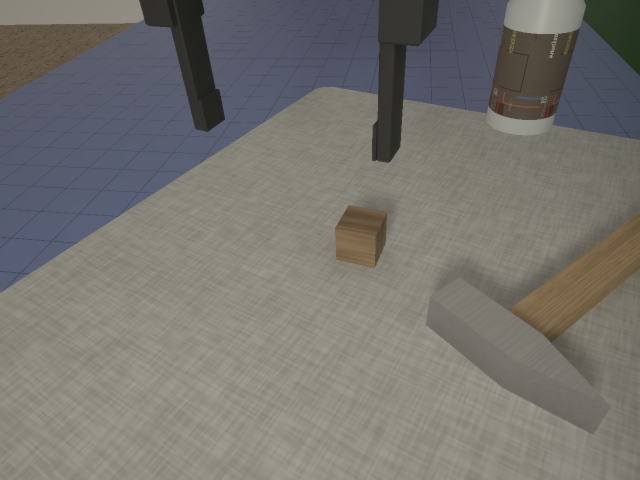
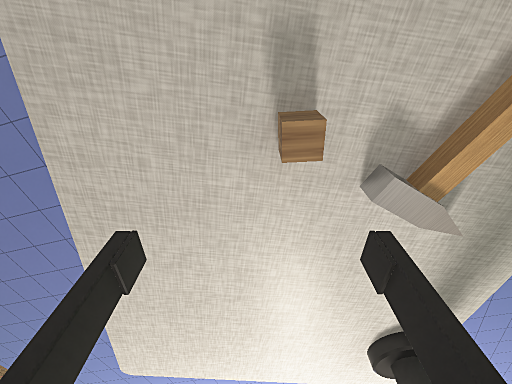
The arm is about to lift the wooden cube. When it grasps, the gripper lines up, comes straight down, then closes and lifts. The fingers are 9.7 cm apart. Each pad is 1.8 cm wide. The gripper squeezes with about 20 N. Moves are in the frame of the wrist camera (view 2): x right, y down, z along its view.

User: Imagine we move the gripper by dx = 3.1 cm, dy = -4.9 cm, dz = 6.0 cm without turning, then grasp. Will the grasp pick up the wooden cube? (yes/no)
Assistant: yes

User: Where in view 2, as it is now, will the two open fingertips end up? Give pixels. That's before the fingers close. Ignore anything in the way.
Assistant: (229, 154) and (367, 154)

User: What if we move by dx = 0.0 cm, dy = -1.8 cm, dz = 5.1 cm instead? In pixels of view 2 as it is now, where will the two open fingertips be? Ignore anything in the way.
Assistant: (180, 200) and (327, 200)

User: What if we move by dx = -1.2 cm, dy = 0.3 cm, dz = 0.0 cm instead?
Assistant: (114, 251) and (335, 251)

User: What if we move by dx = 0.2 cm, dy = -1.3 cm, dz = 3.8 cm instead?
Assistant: (177, 209) and (338, 209)
